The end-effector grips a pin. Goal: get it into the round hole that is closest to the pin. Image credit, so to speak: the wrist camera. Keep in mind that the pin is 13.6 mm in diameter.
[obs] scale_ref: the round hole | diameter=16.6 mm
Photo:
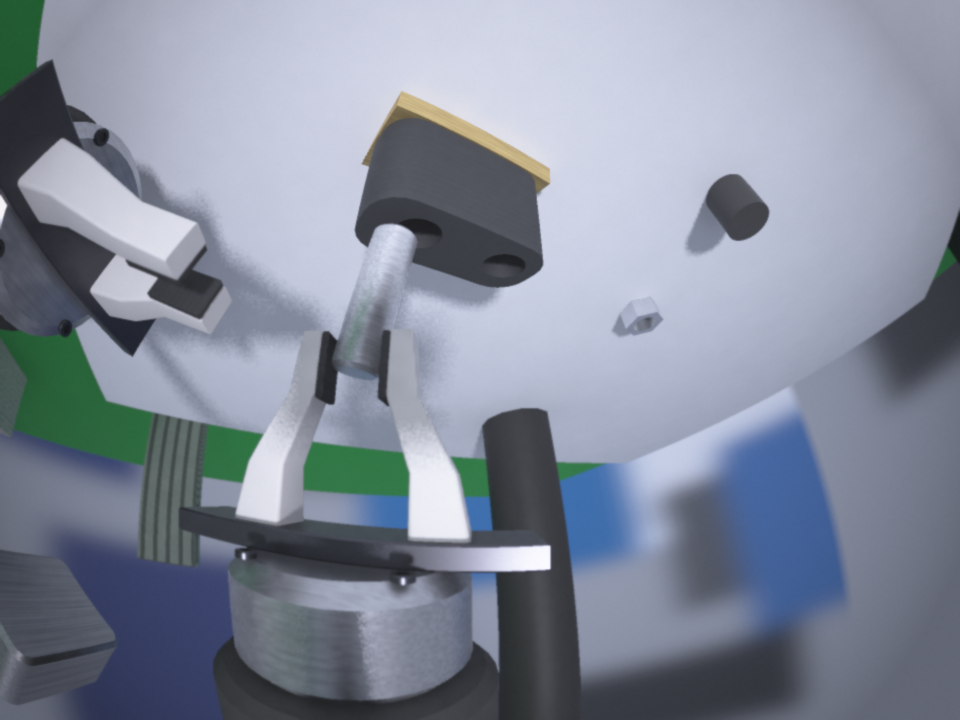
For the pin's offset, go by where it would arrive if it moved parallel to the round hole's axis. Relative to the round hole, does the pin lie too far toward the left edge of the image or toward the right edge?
It lies too far toward the left edge.
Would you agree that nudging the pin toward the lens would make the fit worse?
Yes
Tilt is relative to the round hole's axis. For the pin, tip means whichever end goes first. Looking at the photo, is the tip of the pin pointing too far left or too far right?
It's pointing too far right.
